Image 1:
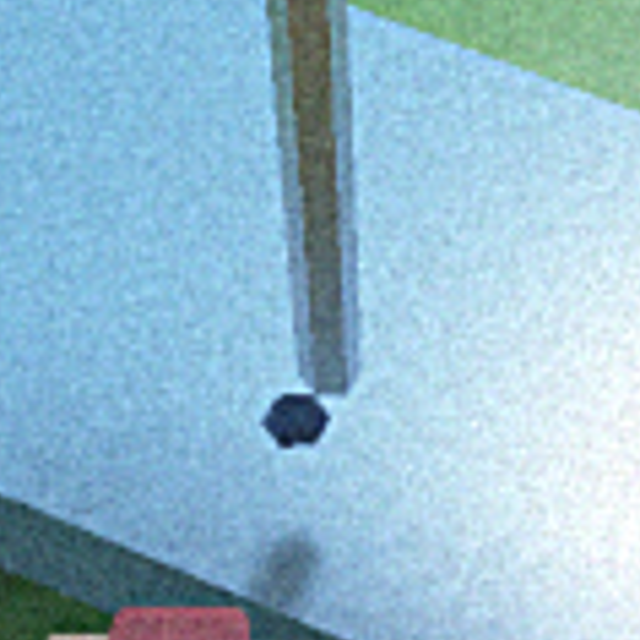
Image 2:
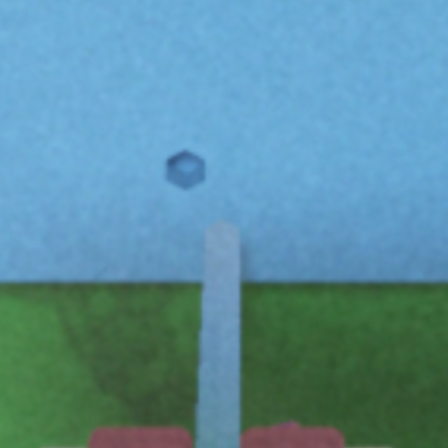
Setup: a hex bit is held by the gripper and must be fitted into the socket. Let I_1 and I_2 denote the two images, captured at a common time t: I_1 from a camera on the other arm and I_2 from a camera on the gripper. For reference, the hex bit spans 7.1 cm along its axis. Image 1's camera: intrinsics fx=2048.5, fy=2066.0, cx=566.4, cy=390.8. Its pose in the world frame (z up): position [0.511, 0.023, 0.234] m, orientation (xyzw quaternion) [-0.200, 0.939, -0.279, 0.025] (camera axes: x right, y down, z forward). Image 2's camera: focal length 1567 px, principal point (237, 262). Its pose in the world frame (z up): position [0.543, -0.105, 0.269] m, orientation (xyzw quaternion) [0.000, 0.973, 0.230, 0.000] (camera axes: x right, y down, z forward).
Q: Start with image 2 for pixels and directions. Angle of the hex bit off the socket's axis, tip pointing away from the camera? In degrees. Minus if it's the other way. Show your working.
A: If it were straight, the hex bit would be seen about 26° from end-on
It's seen about 26° from end-on
Its back end leans 26 - 26 = 0°
So: 0

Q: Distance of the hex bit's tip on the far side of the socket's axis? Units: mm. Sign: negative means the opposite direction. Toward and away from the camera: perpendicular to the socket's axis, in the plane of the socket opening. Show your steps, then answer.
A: Image 2: tip at (222, 236), socket at (185, 170)
Image 1: tip at (329, 375), socket at (296, 420)
Let g be the gap along the axis, d the offset away from image 2's camera, and s the offset to the right in image 2
s ≈ 4.1 mm
In image 2 it looks 6.2 mm out along the axis: 0.4 g + 0.92 d - 0.03 s = 6.2
In image 1 it looks 2.5 mm out along the axis: 0.52 g - 0.7 d - 0.48 s = 2.5
Solving: g = 11.3 mm, d = 2.0 mm
So: 2.0

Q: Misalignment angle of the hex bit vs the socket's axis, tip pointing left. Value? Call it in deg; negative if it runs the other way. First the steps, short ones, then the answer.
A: Tip at (222, 236)
30 mm back along its center line: (219, 394)
If it were straight, that would be at (219, 394)
The difference has a component of 0.0 px right
At about 12.1 px/mm, that's 0.0 / 12.1 = 0.0 mm
Its back end leans asin(0.0 / 30) = 0° that way
So: 0
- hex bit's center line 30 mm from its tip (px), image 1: (309, 40)
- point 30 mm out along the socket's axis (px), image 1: (270, 129)
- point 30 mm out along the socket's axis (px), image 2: (175, 305)
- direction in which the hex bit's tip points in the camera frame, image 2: [0.00, -0.45, 0.89]
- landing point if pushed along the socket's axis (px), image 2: (223, 189)
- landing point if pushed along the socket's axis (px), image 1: (335, 468)

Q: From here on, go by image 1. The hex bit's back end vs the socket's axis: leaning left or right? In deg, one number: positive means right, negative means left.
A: 0

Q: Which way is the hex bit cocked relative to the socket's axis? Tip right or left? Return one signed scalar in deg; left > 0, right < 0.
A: 0
